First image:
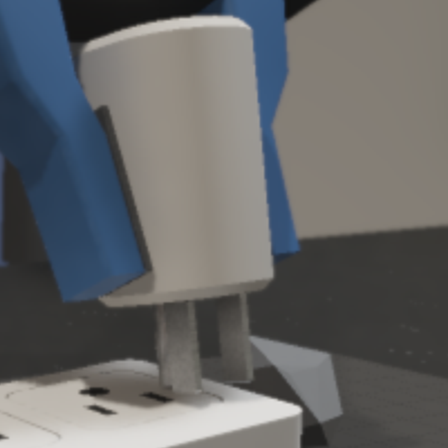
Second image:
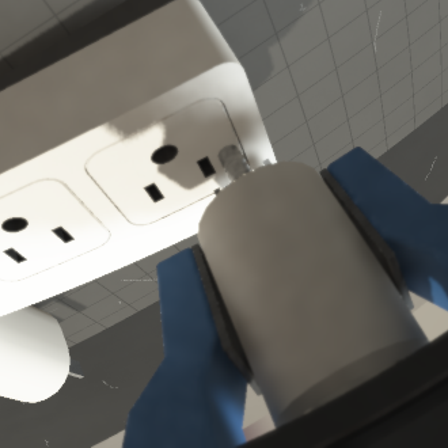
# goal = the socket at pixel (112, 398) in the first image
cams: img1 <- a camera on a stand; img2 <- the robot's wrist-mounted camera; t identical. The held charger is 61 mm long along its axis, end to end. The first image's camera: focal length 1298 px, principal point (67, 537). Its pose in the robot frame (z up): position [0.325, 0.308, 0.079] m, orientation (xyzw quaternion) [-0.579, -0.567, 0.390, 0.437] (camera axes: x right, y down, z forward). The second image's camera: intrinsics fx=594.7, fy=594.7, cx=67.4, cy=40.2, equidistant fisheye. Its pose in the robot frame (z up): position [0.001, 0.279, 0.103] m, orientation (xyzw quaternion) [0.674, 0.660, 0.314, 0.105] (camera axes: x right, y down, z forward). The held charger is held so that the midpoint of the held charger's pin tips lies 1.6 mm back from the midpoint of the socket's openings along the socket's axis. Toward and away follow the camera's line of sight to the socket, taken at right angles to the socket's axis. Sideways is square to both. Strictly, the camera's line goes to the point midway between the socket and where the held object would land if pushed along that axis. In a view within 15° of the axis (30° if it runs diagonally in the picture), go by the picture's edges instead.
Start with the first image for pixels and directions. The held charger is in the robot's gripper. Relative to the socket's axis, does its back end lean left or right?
left
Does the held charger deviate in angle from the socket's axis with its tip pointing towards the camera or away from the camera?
towards
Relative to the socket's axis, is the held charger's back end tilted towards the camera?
no
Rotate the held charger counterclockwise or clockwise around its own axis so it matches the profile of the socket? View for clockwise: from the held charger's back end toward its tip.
clockwise
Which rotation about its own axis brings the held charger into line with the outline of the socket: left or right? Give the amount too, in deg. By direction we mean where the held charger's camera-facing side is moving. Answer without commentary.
4° left
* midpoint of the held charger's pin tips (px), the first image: (194, 387)
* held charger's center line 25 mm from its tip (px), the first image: (180, 248)
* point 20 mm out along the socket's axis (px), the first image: (110, 289)
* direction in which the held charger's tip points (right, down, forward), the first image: [0.12, 0.97, 0.20]
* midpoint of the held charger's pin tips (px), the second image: (237, 168)
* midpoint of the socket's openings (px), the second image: (173, 168)
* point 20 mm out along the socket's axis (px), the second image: (205, 245)
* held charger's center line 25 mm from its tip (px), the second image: (281, 249)
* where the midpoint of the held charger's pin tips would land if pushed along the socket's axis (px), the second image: (234, 163)
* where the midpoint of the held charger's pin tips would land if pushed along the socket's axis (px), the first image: (194, 395)
